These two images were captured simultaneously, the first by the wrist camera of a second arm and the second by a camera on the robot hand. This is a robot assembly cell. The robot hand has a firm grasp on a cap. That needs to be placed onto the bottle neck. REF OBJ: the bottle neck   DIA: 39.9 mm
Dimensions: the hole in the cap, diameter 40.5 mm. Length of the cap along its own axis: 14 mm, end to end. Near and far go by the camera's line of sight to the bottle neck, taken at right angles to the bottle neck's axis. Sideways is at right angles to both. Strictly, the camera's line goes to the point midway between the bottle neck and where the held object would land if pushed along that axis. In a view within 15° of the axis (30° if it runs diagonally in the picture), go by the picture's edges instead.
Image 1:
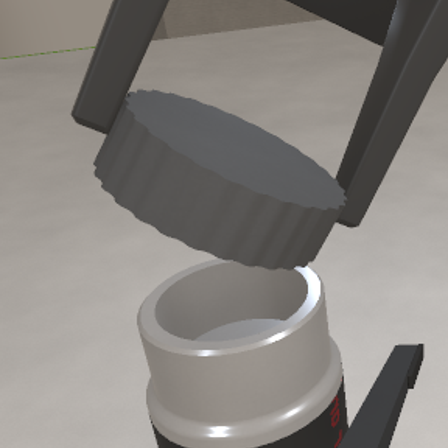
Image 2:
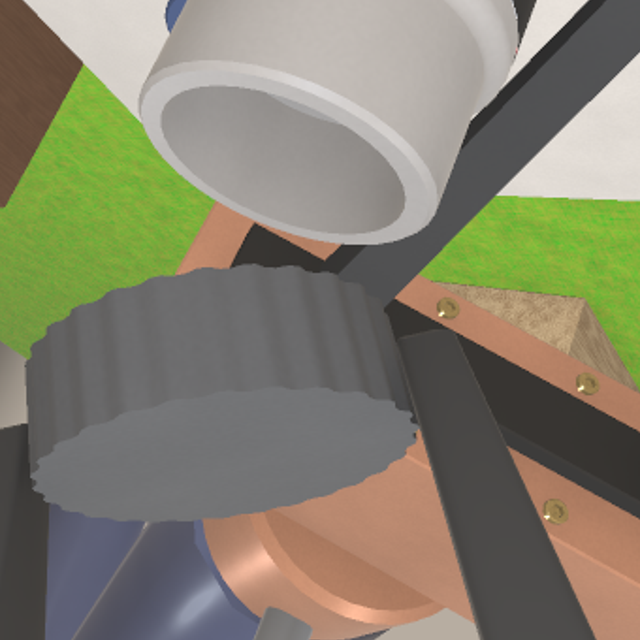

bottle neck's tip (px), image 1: (234, 296)
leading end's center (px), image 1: (214, 207)
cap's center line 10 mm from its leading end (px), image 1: (236, 165)
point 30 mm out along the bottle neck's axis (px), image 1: (211, 175)
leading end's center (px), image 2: (206, 357)
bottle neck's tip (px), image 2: (277, 166)
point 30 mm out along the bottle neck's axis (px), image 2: (183, 377)
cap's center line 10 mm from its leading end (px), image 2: (218, 434)
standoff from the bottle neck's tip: 25.4 mm
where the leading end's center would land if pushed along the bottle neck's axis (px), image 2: (281, 187)
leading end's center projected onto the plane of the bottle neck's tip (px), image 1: (233, 310)

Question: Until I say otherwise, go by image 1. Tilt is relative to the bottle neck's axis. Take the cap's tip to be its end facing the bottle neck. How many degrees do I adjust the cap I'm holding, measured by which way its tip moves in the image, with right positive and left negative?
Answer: 33°

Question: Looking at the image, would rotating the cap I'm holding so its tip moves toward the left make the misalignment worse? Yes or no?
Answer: Yes

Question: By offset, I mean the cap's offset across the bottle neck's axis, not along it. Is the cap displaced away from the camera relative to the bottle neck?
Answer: No

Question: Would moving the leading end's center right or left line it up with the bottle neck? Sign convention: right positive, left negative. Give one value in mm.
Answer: 0.6

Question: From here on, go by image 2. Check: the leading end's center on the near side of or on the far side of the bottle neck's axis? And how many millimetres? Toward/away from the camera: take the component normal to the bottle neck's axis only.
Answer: far side, 5.3 mm
